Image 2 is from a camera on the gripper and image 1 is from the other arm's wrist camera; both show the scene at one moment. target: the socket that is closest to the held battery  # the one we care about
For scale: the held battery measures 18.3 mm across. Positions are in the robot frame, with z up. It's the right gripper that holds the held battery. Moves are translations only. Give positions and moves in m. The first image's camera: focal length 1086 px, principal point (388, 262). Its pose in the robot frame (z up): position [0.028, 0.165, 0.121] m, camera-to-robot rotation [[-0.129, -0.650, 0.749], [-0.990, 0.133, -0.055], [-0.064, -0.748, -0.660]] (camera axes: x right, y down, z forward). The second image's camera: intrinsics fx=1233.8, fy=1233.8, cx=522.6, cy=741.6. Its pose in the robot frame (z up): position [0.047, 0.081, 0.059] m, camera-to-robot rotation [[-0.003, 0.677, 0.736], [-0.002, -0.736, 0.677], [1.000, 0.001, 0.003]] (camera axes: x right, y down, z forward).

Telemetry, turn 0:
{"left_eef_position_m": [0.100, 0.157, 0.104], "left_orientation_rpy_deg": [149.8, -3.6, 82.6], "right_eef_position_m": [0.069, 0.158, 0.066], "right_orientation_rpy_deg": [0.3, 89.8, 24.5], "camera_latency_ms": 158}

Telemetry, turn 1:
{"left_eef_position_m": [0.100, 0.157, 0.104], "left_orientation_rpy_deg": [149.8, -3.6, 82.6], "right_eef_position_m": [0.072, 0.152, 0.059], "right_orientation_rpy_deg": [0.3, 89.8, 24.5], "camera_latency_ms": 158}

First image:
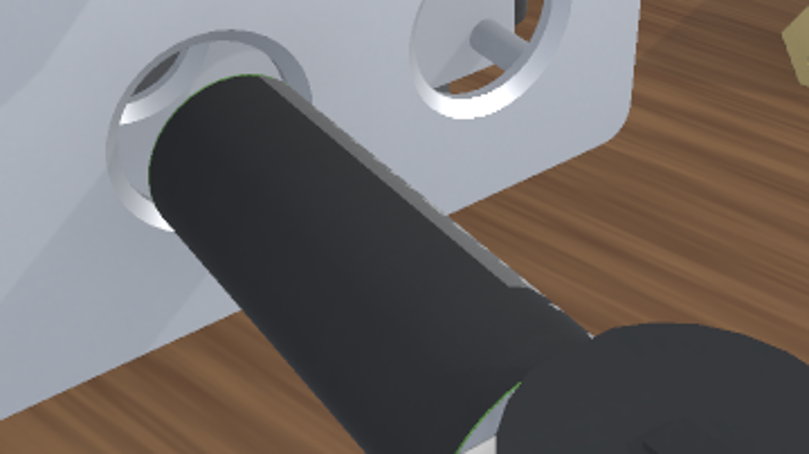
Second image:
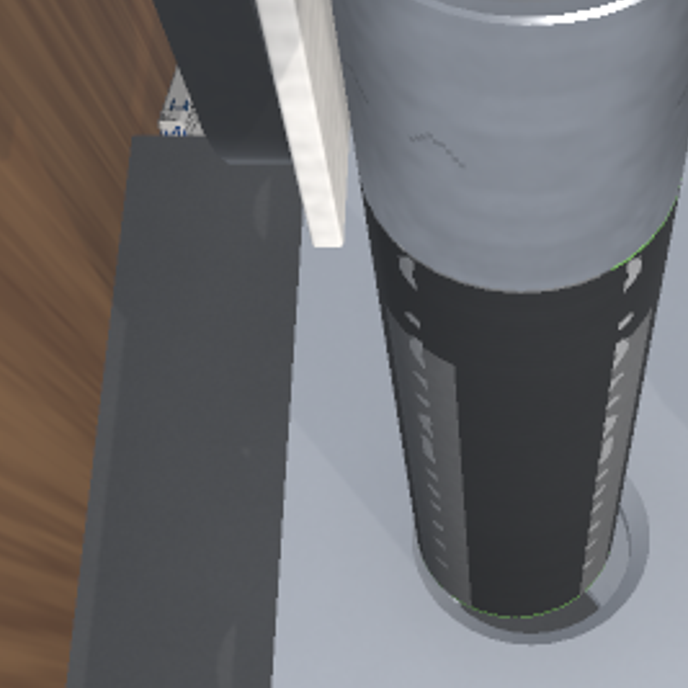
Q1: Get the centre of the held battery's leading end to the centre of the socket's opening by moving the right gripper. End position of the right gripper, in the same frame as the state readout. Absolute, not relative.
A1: [0.074, 0.154, 0.060]

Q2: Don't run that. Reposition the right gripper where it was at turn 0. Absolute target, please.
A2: [0.069, 0.158, 0.066]
